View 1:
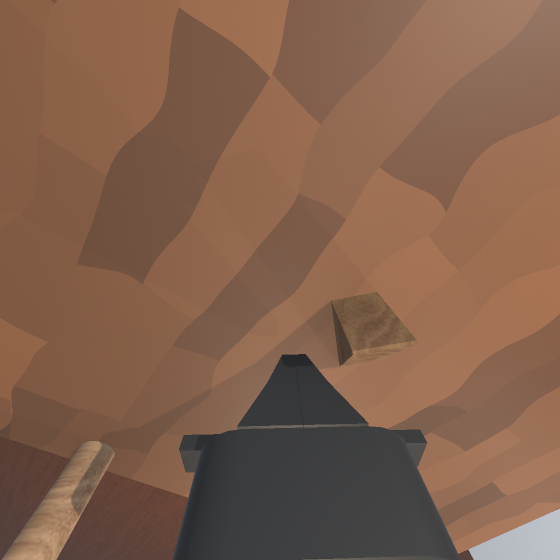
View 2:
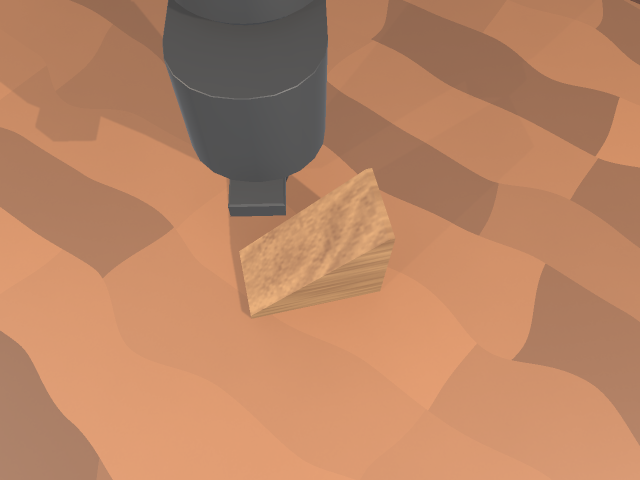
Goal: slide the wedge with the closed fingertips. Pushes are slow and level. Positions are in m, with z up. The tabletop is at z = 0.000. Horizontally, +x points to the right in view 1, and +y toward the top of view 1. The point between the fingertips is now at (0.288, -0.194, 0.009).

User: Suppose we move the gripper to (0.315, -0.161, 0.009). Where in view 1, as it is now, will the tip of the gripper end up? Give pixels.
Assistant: (344, 312)

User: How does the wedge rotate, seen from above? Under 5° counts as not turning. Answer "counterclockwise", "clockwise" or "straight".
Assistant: clockwise

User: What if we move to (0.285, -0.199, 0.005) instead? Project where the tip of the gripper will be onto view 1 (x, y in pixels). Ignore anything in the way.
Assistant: (287, 360)
